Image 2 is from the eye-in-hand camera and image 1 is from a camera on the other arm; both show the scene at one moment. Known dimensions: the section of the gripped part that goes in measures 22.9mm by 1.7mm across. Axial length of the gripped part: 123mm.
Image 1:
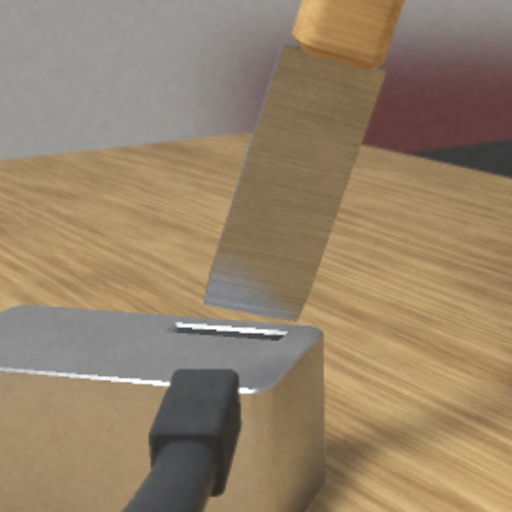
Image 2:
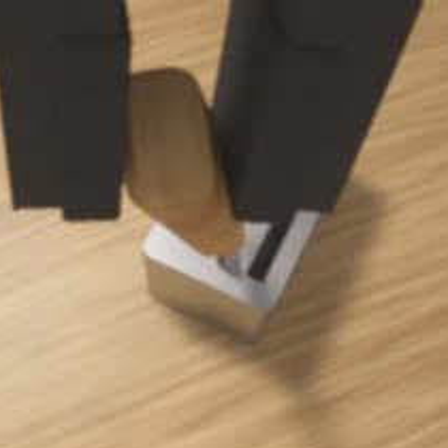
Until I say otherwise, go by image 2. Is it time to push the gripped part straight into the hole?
No. Tilt the gripped part's tail end 4.3 deg to the right and 19.2 deg further from the camera, pivoting on its tip. Turn it 30.9 deg clockwise, as seen from its tail end. Move the gripped part 9.8 mm to the right and 7.4 mm further from the camera. Then guide it straight in.
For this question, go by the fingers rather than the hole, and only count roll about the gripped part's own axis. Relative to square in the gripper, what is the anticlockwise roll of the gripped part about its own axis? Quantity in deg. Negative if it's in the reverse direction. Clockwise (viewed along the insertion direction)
4.7
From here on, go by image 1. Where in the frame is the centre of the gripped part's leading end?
(250, 312)
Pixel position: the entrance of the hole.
(225, 331)
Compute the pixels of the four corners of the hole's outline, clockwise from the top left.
(167, 331), (177, 323), (284, 332), (276, 339)
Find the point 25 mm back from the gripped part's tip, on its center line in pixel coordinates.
(283, 211)
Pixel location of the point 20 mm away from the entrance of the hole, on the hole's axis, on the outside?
(222, 248)
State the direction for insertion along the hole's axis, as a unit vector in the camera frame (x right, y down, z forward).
[0.00, 0.97, 0.24]
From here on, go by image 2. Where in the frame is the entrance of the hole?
(272, 241)
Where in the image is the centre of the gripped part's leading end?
(237, 244)
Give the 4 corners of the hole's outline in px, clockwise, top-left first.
(281, 203), (297, 211), (262, 281), (246, 273)
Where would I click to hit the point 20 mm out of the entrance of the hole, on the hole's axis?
(281, 212)
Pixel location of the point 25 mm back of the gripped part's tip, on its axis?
(229, 233)
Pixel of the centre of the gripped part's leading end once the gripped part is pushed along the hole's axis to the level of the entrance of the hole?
(235, 254)
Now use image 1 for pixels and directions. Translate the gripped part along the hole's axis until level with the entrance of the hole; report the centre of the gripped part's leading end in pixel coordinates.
(251, 345)
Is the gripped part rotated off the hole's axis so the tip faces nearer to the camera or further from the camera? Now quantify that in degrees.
further, 7.8 deg
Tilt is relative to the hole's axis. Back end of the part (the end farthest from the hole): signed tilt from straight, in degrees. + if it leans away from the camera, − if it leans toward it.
-7.8°
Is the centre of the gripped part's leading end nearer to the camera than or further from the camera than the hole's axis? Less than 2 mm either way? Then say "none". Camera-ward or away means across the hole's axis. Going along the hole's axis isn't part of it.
nearer
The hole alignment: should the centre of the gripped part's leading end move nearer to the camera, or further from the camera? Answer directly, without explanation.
further
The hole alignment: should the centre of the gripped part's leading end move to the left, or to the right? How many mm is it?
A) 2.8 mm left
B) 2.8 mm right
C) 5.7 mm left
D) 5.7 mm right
C
